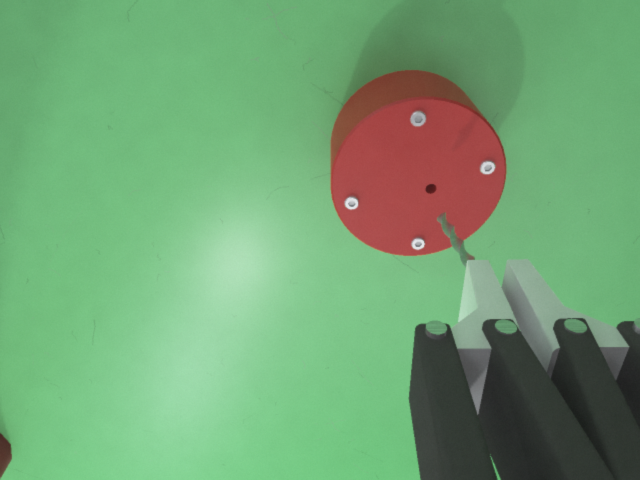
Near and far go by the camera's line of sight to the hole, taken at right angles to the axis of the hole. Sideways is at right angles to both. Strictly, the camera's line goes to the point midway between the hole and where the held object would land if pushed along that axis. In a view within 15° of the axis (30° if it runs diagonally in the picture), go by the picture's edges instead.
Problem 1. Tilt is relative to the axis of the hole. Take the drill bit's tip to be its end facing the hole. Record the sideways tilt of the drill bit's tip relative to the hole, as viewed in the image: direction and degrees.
Left, 5°
